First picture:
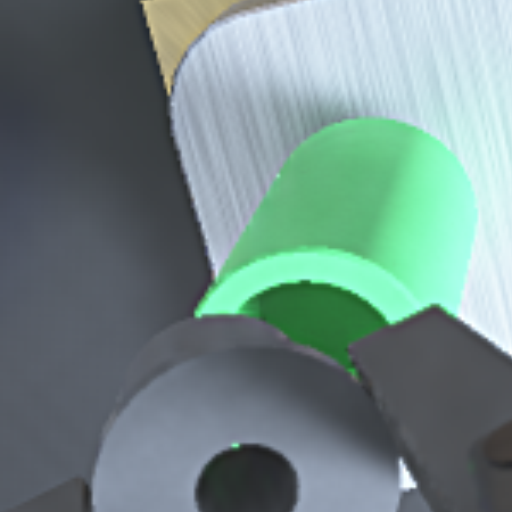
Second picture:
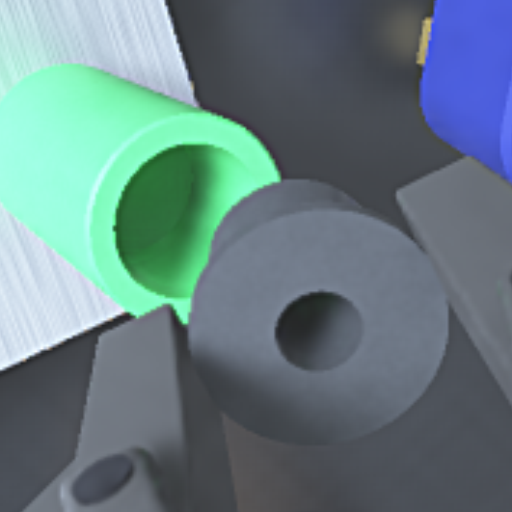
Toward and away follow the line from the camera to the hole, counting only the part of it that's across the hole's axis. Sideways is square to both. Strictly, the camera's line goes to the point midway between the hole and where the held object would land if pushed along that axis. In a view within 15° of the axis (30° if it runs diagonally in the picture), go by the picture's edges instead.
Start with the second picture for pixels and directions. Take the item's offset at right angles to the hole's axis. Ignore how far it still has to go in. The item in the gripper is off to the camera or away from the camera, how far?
Away from the camera, 5.3 mm.

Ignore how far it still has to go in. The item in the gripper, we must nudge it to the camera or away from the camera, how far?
To the camera, 5.3 mm.

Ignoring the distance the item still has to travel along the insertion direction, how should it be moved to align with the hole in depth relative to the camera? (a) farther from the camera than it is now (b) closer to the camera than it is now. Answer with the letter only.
b

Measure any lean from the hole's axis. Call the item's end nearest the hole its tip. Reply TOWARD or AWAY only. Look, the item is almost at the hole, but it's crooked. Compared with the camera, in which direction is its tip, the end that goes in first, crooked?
AWAY

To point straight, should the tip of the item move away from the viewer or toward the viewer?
toward

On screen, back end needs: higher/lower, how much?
Higher, 15°

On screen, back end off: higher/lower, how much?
Lower, 15°
